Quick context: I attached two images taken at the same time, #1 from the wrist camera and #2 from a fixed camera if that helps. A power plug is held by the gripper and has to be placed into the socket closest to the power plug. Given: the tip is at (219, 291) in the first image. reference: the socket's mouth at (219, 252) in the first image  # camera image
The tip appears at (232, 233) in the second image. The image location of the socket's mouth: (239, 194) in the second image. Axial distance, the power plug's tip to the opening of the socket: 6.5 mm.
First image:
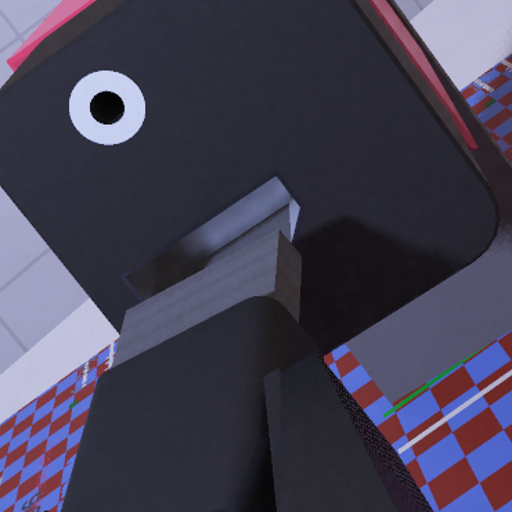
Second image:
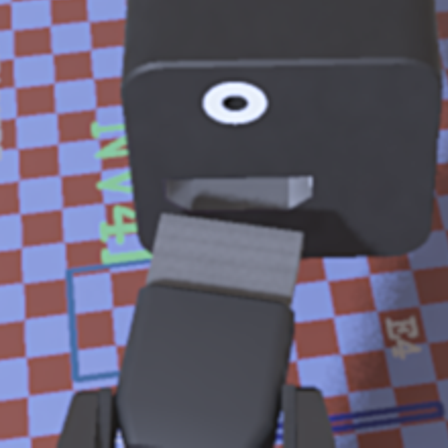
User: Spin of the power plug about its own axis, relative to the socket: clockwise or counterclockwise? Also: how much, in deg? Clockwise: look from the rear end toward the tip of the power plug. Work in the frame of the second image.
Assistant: clockwise, 1 degree

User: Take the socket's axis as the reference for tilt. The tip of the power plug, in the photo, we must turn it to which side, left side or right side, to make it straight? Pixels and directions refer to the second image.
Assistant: left

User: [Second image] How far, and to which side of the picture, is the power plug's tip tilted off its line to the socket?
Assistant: 10° to the right

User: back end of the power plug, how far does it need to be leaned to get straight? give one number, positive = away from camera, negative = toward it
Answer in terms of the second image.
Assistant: -8°

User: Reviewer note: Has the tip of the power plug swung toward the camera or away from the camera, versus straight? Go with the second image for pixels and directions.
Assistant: The tip has swung 8° toward the camera.

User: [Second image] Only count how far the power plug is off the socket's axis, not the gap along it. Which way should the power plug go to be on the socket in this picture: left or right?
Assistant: right

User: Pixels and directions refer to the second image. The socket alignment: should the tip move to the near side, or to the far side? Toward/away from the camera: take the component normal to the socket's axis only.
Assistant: near side

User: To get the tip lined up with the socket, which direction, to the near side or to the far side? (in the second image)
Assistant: near side
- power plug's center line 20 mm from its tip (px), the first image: (201, 413)
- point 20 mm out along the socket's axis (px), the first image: (211, 329)
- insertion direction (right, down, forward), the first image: [0.06, -0.21, 0.98]
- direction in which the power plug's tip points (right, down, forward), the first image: [0.12, -0.41, 0.90]
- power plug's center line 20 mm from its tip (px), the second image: (210, 345)
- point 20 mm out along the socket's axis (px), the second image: (238, 295)
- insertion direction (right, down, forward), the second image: [-0.04, -0.72, 0.70]
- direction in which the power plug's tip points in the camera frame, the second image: [0.14, -0.80, 0.59]
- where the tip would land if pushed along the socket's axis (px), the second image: (233, 201)
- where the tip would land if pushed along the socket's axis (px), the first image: (221, 268)
